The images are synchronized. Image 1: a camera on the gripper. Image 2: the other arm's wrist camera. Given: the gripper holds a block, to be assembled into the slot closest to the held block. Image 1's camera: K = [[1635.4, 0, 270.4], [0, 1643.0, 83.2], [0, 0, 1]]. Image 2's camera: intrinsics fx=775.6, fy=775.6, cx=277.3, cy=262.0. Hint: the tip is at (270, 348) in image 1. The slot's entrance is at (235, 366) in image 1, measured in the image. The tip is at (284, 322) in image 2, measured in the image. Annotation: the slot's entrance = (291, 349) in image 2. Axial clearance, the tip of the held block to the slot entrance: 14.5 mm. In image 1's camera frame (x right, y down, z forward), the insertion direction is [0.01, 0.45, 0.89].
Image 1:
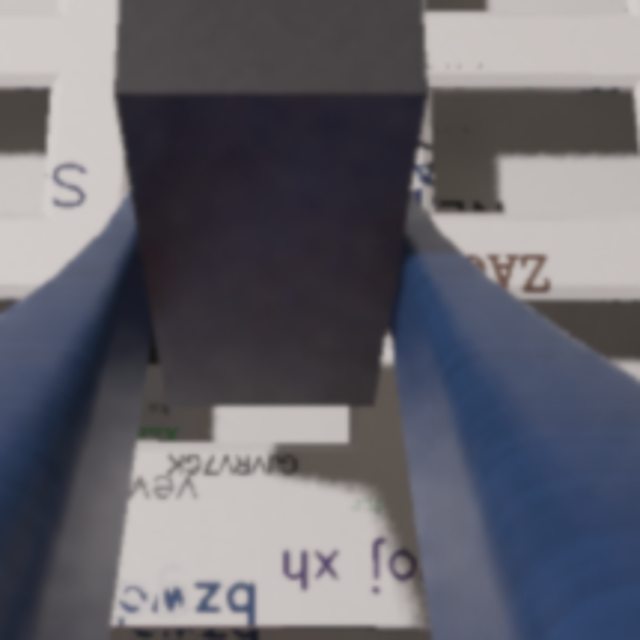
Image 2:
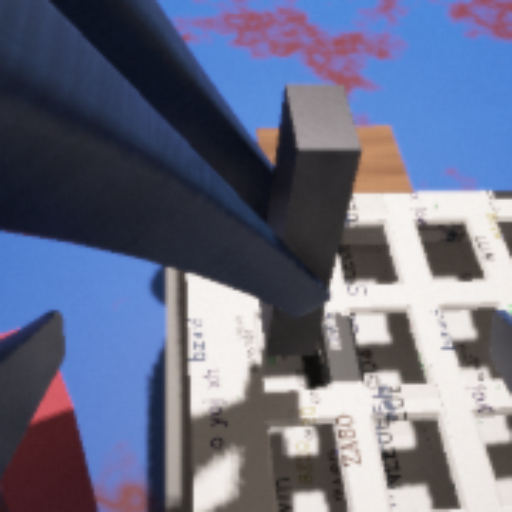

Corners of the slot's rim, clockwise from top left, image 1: (126, 294), (346, 295), (348, 440), (119, 439)
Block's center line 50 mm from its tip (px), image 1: (270, 58)
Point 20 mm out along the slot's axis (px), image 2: (298, 293)
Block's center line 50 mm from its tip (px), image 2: (317, 139)
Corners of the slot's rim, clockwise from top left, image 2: (257, 314), (315, 312), (327, 386), (265, 389)
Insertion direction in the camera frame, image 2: [-0.06, 0.68, 0.73]
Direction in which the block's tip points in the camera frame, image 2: [-0.10, 0.67, 0.73]
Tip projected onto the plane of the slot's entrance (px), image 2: (280, 362)
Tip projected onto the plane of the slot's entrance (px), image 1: (272, 396)
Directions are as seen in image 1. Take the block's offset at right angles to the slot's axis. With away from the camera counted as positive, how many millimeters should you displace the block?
3 mm
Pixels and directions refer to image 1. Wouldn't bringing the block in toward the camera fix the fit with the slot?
No
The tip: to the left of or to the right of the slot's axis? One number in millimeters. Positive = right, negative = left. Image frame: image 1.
3
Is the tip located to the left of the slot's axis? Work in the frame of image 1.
No
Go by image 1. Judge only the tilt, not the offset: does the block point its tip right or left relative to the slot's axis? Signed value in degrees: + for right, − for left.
-1
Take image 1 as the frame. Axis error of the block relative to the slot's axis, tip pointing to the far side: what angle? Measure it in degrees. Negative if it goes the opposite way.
-2
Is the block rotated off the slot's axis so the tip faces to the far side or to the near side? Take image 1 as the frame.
Near side
